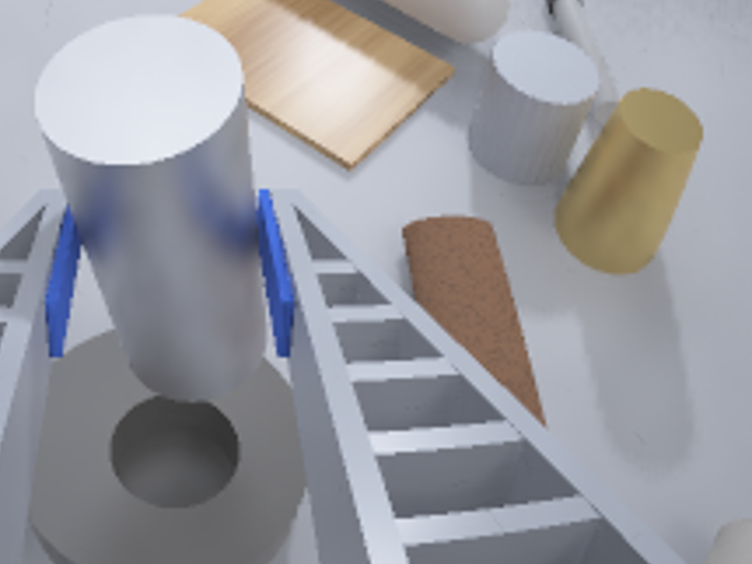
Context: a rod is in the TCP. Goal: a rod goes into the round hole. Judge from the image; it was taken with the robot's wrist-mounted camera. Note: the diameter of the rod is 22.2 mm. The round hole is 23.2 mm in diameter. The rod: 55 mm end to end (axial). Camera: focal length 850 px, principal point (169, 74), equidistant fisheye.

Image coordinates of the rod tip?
(195, 337)
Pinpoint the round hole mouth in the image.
(174, 449)
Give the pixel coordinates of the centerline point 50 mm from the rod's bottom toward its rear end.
(144, 115)
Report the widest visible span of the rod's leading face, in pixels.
143 px
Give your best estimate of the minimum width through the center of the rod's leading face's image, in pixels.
123 px
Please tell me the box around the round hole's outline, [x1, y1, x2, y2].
[109, 394, 239, 508]
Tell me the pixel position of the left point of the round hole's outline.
(110, 446)
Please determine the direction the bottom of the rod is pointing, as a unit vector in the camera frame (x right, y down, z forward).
[0.13, 0.72, 0.68]
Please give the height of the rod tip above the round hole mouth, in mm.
29.8 mm
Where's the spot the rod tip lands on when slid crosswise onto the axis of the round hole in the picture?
(175, 368)
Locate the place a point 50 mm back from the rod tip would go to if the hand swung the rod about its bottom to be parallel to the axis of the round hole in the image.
(205, 94)
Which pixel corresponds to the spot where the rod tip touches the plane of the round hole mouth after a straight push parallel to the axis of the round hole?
(191, 421)
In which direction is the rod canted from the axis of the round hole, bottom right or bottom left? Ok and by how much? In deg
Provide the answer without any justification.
right, 8°
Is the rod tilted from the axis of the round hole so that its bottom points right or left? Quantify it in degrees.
right, 8°
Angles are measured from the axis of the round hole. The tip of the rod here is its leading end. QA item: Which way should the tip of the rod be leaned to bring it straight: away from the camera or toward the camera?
The tip should be leaned 4° toward the camera.
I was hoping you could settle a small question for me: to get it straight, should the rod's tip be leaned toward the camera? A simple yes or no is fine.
Yes
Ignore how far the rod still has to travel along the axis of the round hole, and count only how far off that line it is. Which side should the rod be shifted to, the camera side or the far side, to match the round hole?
The camera side, 5.8 mm.
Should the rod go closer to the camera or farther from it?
Closer
